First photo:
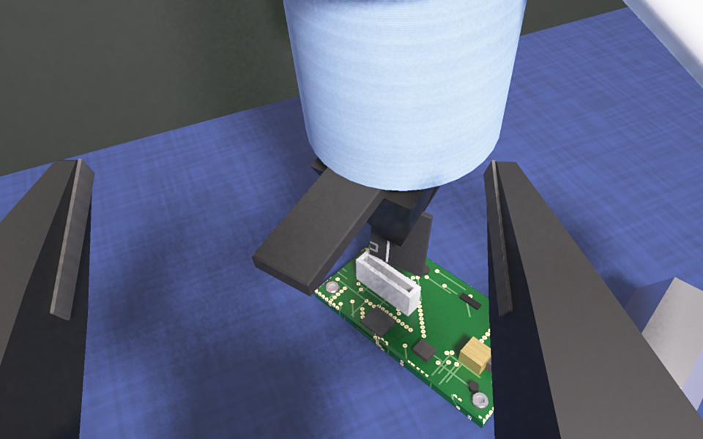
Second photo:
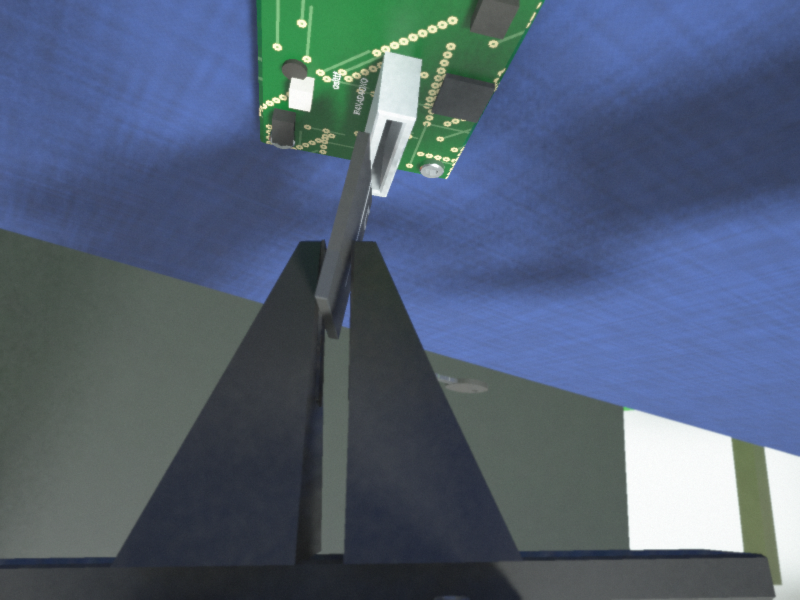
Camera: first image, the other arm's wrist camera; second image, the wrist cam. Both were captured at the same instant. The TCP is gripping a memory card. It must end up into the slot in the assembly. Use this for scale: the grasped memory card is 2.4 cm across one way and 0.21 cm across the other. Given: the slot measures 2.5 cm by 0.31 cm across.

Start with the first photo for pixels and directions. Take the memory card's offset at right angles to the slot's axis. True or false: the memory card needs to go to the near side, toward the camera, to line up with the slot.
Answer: True
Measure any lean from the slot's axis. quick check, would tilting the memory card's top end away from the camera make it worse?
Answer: yes
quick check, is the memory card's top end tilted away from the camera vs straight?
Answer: yes
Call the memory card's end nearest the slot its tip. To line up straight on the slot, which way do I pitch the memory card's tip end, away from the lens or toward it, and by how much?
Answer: Away from the lens, 6°
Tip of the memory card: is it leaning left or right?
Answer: Left.
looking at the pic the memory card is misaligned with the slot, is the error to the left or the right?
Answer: to the right
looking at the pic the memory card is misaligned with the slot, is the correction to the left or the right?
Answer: to the left
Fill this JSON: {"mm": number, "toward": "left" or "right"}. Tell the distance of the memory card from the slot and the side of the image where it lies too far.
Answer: {"mm": 3, "toward": "right"}
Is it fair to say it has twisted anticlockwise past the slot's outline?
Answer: Yes
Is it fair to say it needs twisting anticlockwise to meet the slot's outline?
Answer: No
